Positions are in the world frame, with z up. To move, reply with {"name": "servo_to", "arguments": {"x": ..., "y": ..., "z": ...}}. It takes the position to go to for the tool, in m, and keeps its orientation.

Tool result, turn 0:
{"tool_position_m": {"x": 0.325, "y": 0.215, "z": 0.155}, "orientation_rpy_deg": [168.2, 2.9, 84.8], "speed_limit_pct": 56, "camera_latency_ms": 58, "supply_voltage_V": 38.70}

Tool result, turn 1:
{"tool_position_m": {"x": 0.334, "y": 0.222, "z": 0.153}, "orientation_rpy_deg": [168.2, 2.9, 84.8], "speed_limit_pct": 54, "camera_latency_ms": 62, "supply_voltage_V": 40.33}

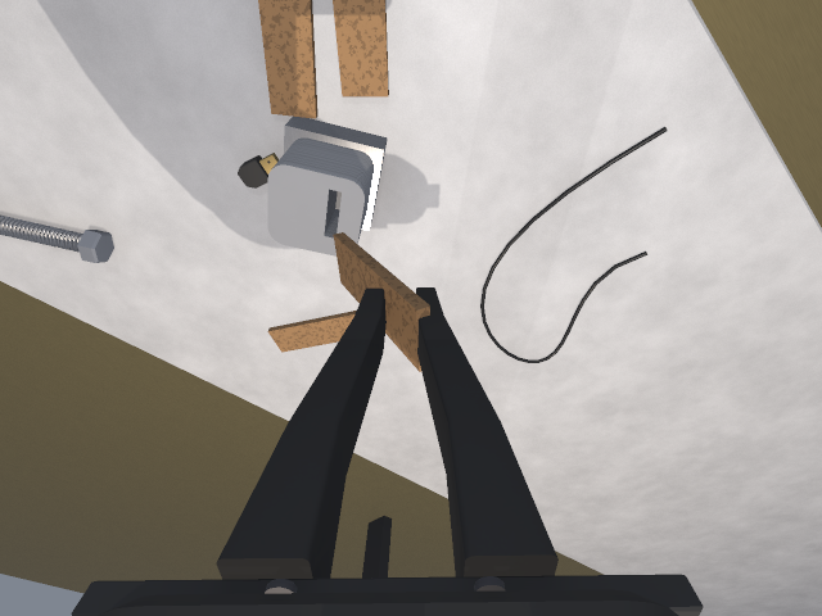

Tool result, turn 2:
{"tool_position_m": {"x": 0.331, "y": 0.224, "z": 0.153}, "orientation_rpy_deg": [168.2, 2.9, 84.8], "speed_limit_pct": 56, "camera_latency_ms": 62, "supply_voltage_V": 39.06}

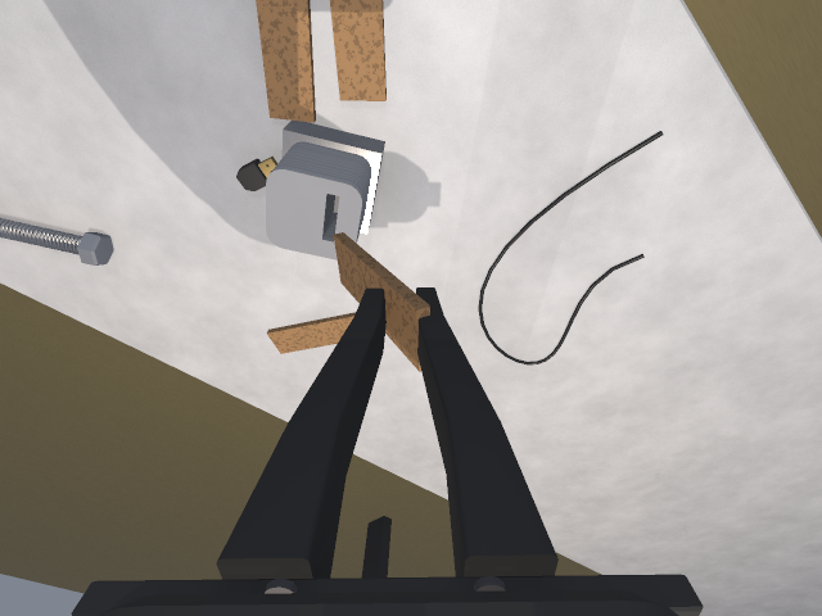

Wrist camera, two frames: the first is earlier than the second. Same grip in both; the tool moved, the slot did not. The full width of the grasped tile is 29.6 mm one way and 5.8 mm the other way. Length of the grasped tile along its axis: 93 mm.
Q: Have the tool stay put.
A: {"name": "servo_to", "arguments": {"x": 0.331, "y": 0.224, "z": 0.153}}

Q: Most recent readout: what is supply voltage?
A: 39.06 V
